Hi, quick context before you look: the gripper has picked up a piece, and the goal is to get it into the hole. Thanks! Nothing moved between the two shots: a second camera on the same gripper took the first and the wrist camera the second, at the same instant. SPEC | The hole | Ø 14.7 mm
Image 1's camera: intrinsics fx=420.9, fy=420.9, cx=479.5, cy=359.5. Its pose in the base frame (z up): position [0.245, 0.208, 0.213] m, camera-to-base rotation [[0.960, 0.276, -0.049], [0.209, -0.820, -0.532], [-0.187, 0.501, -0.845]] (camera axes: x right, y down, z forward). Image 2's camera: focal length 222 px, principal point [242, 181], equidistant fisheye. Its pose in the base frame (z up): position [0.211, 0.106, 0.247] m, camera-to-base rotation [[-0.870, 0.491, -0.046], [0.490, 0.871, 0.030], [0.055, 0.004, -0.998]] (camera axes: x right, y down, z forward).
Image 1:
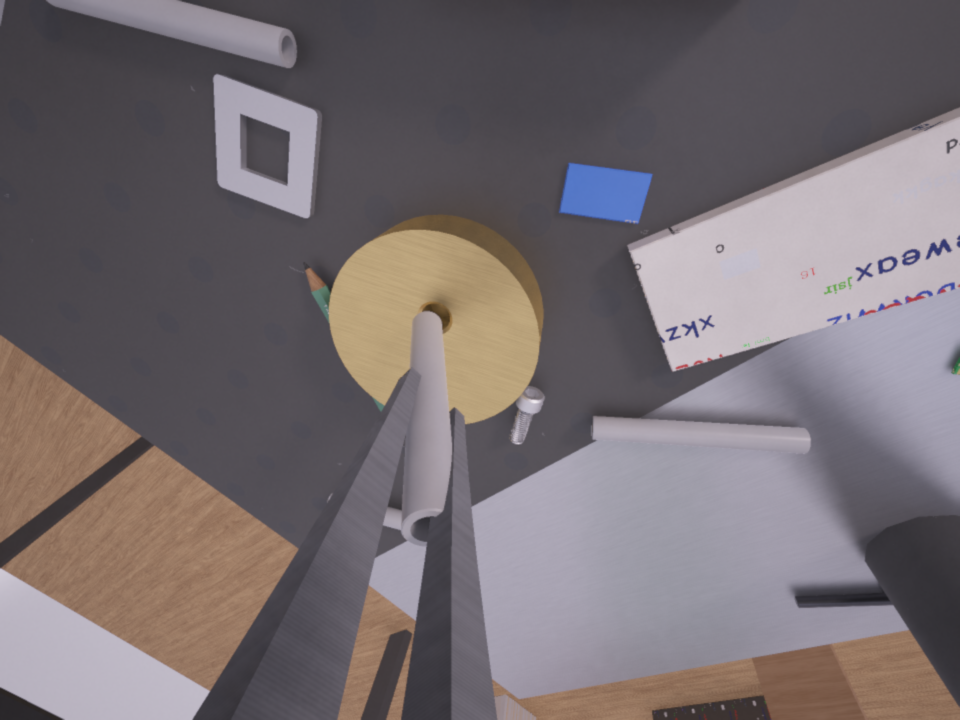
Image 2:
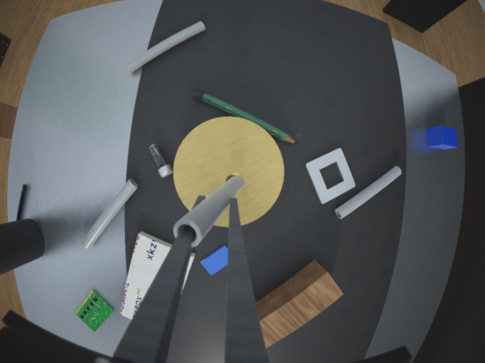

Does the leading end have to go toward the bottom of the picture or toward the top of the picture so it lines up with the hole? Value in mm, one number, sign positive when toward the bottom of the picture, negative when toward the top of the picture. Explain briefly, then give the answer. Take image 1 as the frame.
Leading end at [426, 325], hole at [434, 318]
Gap along the axis ≈ 10.5 mm
Pushed straight in, it lands at [433, 315]
Its miss has a component of 2.6 px toward the top of the picture
Scale that way ≈ 1.86 px/mm
Offset = 2.6 / 1.86 = 1.4 mm
=> 1.4
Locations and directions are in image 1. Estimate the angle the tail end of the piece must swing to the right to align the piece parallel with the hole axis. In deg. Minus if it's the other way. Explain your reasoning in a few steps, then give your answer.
Leading end at [426, 325]
50 mm back along its center line: [427, 385]
If it were straight, that would be at [387, 383]
The difference has a component of 38.9 px to the right
At about 2.61 px/mm, that's 38.9 / 2.61 = 14.9 mm
Its tail end leans asin(14.9 / 50) = 17° that way, so its leading end points to the left
=> -17
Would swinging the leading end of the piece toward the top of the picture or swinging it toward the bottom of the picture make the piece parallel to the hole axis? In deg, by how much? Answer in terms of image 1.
0 degrees
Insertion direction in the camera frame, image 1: [0.19, -0.50, 0.85]
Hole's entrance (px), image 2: [234, 182]
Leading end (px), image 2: [236, 183]
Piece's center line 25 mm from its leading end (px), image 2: [230, 189]
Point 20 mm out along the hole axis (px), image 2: [235, 182]
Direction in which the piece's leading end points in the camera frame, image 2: [0.17, -0.20, 0.96]
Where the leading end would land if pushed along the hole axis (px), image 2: [236, 183]
